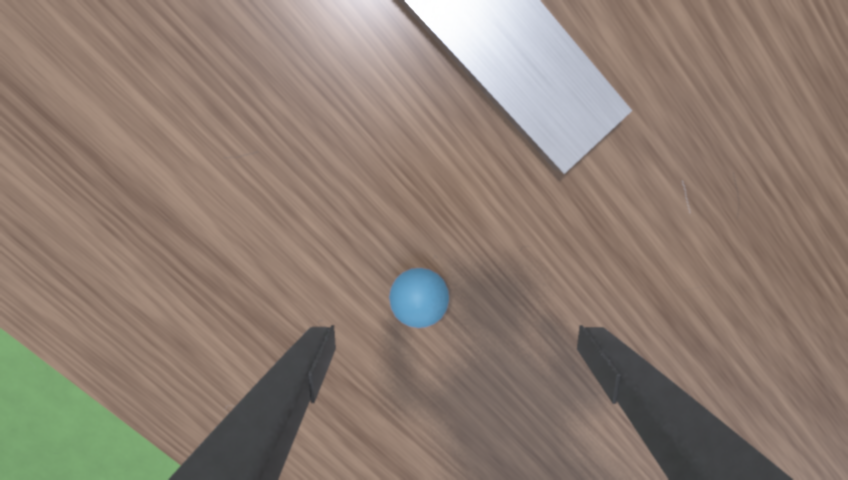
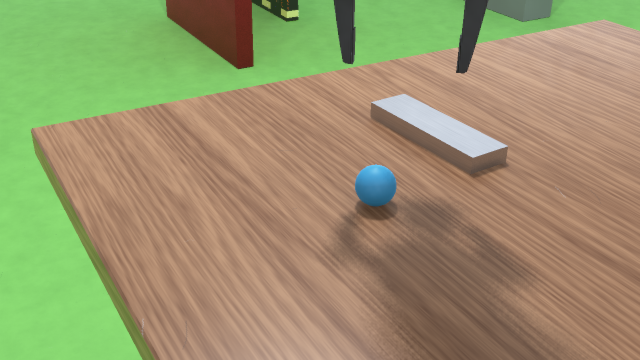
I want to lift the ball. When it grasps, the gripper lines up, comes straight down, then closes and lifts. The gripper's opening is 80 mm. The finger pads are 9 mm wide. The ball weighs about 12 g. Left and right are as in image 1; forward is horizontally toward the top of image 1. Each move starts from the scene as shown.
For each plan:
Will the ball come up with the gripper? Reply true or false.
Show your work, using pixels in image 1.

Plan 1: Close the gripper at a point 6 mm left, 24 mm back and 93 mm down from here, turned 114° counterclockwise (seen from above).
Open fingertips: (401, 229) and (460, 349)
Their height above the table: 16 mm
Way in: clear.
The fingers overlap it by 17 mm from their tips.
Width at the pads: 32 mm
Once gripped, the pads press on it about 20° from head-on.
Weight: about 12 g
Center of mass: (419, 297), 8 mm horizontally from the middle of where it's gripped
The pads can hold that.
Answer: true

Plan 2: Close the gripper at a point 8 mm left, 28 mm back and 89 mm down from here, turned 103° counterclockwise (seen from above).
Open fingertips: (413, 232) and (444, 361)
Their height above the table: 20 mm
Way in: clear.
The fingers overlap it by 14 mm from their tips.
Width at the pads: 32 mm
Once gripped, the pads press on it about 15° from head-on.
Weight: about 12 g
Center of mass: (419, 297), 6 mm horizontally from the middle of where it's gripped
The pads can hold that.
Answer: true
